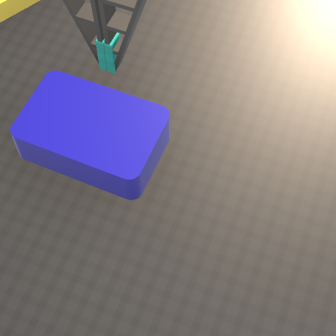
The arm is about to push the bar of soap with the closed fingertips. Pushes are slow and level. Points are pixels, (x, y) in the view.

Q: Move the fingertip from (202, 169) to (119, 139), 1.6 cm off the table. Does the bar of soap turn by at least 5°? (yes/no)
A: no
